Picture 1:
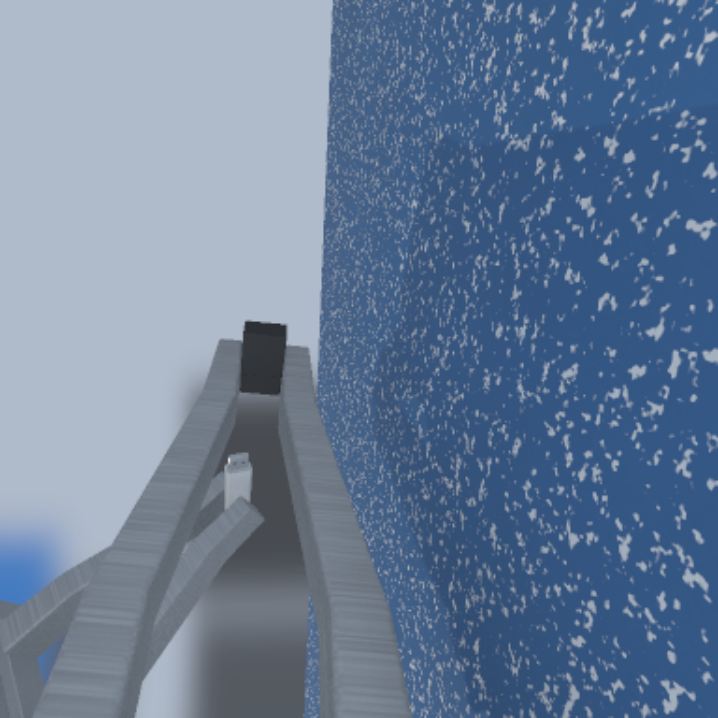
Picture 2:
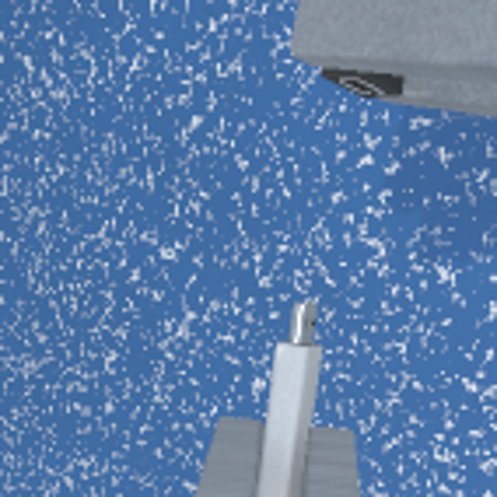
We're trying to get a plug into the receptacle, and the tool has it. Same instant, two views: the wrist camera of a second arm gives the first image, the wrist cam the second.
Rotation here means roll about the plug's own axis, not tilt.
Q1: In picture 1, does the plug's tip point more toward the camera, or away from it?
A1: toward

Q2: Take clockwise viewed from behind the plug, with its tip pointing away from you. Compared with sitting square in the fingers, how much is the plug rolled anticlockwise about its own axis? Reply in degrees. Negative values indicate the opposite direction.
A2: +17
